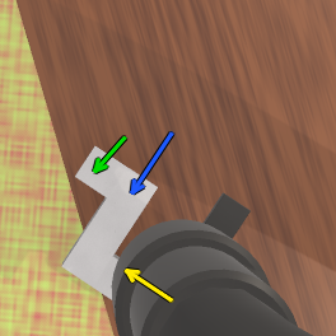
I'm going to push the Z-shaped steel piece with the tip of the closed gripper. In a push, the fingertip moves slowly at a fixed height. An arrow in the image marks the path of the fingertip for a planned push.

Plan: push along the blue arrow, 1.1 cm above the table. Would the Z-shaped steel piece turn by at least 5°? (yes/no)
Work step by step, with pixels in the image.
The push goes from [171, 133] to [132, 192].
In the image, it goes mostly down.
The center of mass is at [109, 225].
The push's line passes through the center of mass.
Pushing down, through the center of mass, slides it with almost no turn.
Answer: no
